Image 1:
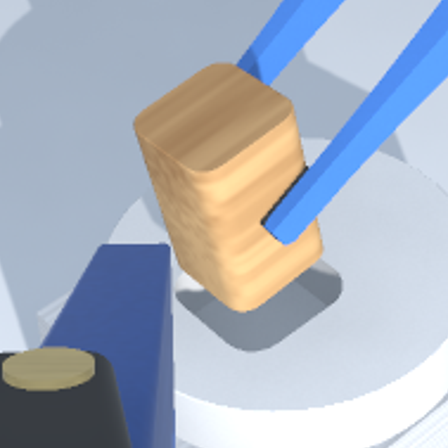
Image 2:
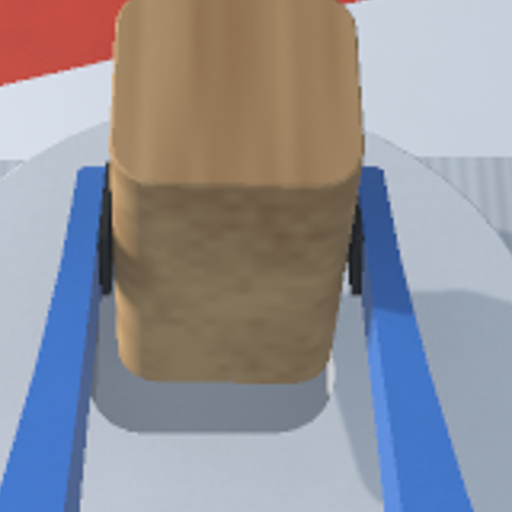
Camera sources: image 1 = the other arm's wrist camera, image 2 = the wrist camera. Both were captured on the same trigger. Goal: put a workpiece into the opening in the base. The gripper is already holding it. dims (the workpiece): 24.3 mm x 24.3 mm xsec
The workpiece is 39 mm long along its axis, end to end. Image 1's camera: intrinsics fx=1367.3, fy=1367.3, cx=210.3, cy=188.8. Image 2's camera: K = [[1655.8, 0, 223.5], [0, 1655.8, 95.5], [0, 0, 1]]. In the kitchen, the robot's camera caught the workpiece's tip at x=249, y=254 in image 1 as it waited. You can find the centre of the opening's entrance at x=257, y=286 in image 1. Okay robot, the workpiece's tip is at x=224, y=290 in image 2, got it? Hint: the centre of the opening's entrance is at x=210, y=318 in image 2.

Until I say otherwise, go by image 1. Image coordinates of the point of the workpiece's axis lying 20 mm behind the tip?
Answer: x=231, y=186
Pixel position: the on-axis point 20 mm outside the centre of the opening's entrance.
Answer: x=249, y=217
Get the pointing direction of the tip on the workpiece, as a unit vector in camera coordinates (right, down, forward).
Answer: [0.20, 0.69, 0.69]
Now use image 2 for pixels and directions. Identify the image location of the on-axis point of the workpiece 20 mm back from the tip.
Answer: x=230, y=193
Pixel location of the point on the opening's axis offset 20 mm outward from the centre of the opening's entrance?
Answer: x=209, y=241
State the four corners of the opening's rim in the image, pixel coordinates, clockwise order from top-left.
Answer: x=94, y=212, x=327, y=211, x=336, y=433, x=85, y=434
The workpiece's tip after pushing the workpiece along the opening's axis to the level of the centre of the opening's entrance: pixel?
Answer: x=224, y=320
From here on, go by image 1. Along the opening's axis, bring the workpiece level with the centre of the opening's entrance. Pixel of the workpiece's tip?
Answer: x=253, y=281
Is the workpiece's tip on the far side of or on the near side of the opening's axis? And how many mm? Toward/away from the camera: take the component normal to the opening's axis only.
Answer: 2 mm to the far side
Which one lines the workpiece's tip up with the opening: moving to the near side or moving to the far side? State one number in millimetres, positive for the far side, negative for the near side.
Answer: -2
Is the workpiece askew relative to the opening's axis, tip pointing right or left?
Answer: right
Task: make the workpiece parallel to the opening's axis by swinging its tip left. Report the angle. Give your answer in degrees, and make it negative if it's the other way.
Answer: +5
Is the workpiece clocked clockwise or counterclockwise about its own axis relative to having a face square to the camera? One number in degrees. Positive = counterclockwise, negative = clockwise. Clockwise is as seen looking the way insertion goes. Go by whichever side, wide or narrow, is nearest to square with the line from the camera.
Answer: +29
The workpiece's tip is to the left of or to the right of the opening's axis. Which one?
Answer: left
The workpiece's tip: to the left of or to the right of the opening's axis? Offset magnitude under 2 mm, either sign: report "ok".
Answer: ok
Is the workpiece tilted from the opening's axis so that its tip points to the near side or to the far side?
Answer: far side
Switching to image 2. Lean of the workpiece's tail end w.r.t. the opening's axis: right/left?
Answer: right
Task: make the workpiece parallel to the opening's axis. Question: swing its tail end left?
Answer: yes
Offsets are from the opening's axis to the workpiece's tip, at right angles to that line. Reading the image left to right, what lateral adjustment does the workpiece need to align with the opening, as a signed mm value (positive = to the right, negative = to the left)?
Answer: -2 mm
